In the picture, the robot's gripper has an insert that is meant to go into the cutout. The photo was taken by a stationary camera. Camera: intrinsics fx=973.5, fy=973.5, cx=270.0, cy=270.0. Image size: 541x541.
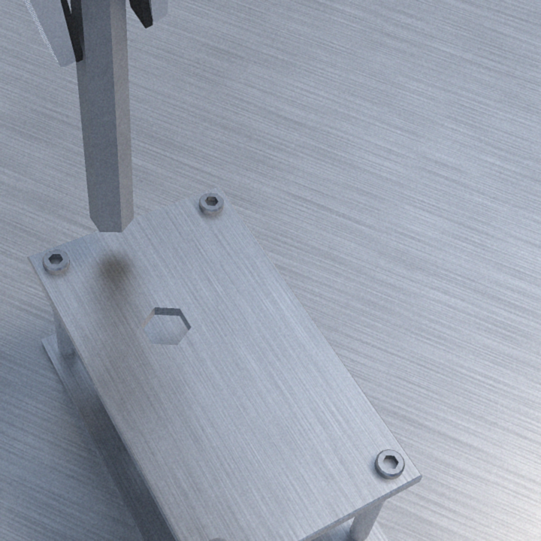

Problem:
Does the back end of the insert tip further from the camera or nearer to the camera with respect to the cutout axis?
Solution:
Further
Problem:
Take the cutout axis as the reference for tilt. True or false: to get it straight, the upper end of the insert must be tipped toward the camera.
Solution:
True
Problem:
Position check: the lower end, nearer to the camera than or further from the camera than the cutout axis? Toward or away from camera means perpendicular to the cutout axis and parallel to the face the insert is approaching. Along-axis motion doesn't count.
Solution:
Further
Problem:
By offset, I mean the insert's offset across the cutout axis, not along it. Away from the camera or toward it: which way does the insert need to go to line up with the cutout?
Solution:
toward
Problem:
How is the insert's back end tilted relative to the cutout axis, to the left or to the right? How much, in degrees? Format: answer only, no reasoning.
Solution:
Left, 1°
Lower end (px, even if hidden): (112, 219)
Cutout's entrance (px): (166, 325)
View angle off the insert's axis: 41°
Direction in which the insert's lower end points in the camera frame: [-0.09, 0.61, 0.78]
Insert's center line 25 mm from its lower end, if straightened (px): (108, 148)
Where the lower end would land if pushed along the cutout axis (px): (113, 243)
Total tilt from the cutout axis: 2°
